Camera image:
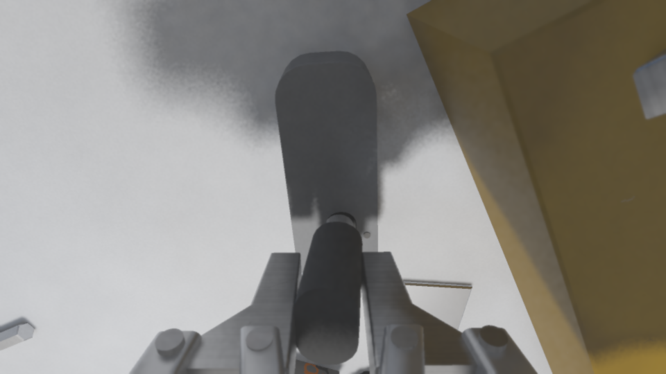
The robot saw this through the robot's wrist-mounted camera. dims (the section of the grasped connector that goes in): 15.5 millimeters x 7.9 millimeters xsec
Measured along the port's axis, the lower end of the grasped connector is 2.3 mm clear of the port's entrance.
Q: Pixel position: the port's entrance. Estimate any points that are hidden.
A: (341, 236)
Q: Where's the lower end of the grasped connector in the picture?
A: (339, 239)
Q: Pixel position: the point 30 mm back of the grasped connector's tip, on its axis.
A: (328, 312)
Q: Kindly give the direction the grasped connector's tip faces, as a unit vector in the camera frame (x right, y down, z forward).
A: [0.09, -0.37, 0.92]
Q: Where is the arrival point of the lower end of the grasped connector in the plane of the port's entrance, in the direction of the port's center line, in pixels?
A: (339, 234)
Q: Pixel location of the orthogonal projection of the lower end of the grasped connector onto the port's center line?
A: (342, 241)
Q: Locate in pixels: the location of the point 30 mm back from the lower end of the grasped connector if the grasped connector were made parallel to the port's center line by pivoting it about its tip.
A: (342, 325)
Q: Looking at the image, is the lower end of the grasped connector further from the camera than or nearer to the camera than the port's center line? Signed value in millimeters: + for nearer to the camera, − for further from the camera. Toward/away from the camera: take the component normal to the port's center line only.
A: 1
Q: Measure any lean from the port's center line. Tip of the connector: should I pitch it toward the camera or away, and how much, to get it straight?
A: Toward, 7°
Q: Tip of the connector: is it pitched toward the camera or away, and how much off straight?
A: Away, 7°
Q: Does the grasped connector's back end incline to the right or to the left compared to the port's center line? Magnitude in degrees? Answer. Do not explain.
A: Left, 5°
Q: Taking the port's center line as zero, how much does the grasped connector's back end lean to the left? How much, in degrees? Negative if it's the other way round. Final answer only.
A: 5
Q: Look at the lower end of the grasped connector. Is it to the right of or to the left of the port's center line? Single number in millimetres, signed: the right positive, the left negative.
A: -1
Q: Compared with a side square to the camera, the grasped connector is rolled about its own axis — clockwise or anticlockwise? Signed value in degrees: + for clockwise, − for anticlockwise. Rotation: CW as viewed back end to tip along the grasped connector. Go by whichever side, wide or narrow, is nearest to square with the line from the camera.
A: -7
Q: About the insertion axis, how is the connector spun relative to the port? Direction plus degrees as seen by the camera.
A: CW 3°
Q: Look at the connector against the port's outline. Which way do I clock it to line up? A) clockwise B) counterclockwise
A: B
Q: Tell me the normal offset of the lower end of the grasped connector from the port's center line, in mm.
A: 1 mm
